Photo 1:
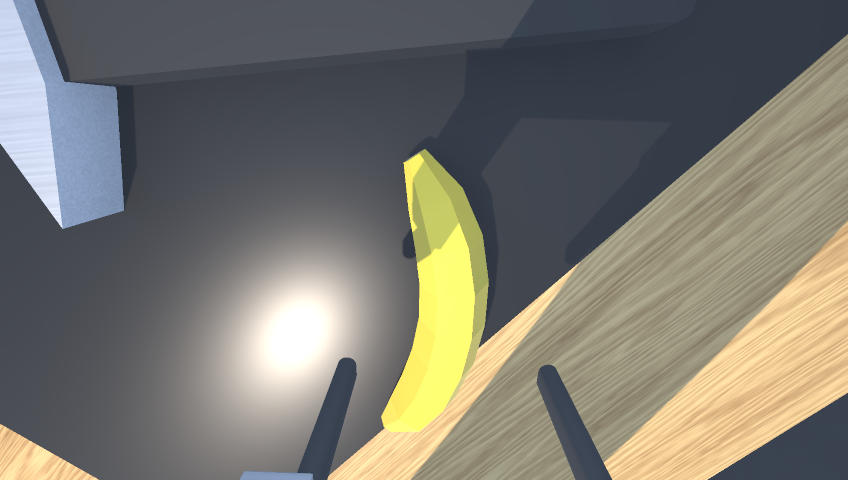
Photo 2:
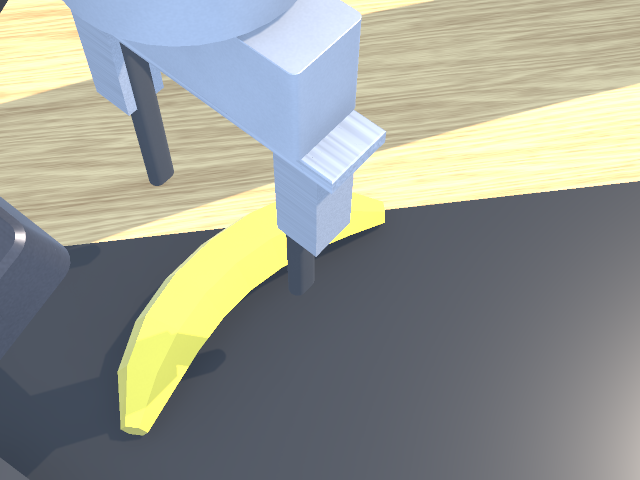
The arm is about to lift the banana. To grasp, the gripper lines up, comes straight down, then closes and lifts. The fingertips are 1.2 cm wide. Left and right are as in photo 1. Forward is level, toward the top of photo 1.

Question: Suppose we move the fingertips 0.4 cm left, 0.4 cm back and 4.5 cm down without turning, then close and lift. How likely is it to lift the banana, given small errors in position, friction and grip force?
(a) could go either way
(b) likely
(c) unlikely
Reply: b

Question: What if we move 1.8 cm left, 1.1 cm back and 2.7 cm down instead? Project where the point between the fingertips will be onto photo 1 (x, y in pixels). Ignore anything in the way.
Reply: (405, 353)

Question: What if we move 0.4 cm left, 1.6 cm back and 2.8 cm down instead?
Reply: (434, 360)
